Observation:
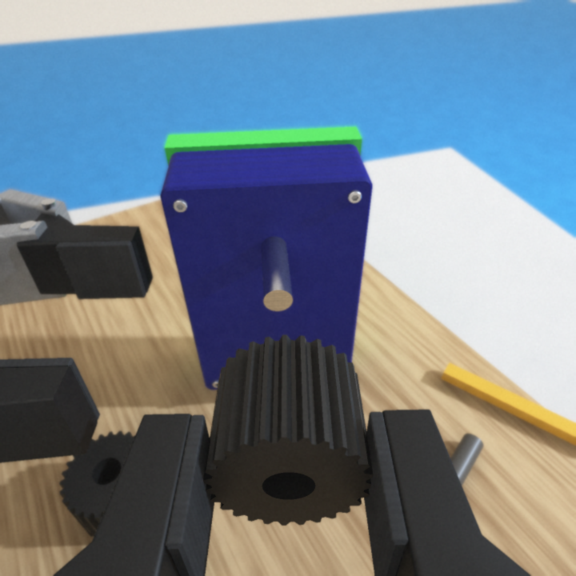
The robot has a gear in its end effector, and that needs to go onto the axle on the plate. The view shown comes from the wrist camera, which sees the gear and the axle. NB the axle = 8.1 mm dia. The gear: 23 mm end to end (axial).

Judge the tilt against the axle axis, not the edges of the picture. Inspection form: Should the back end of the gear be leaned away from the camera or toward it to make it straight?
The back end should be leaned 4° away from the camera.
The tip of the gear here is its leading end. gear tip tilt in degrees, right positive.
4
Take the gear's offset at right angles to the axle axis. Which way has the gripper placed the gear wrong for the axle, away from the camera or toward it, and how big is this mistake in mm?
Toward the camera, 4 mm.
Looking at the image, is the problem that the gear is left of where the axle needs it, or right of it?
It's right of it.
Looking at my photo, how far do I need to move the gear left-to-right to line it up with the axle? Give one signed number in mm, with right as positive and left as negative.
-1 mm
